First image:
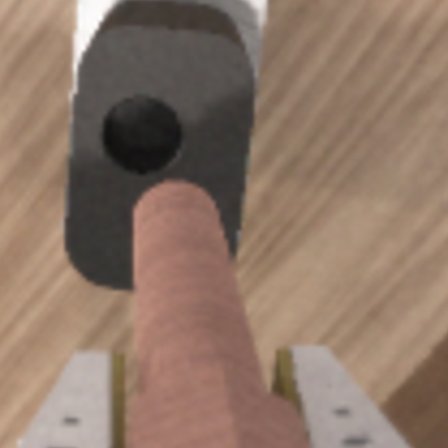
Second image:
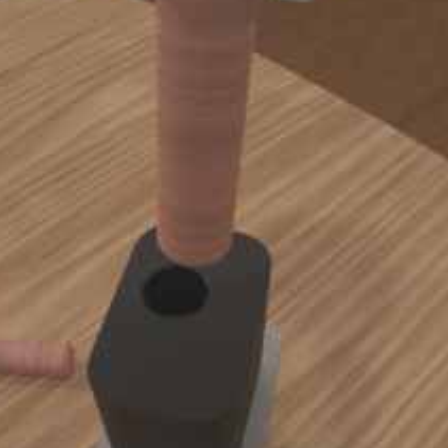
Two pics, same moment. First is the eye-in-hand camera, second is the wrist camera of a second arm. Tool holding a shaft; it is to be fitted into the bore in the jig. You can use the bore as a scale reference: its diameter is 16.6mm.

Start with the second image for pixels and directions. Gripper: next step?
Swing the shaft's tail end 3 degrees left, pivoting on its leading end. Move the shaft 5 mm left and 10 mm farther from the camera. Then slide it straight in.
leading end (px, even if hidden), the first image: x=175, y=219
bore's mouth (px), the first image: x=142, y=137
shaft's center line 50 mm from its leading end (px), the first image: x=193, y=335
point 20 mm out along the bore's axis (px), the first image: x=138, y=163
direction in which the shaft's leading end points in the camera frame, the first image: [-0.01, -0.15, 0.99]
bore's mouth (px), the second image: x=175, y=289
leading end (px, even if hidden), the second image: x=194, y=242
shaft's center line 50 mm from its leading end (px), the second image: x=204, y=37
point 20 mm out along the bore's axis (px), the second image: x=171, y=237
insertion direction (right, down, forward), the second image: [0.00, 0.60, 0.80]
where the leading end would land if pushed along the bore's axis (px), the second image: x=197, y=319
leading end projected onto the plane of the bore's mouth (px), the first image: x=176, y=175

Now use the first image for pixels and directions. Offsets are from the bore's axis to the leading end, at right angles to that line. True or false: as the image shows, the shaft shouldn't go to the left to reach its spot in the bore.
False

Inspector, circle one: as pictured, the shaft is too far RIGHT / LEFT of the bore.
Right
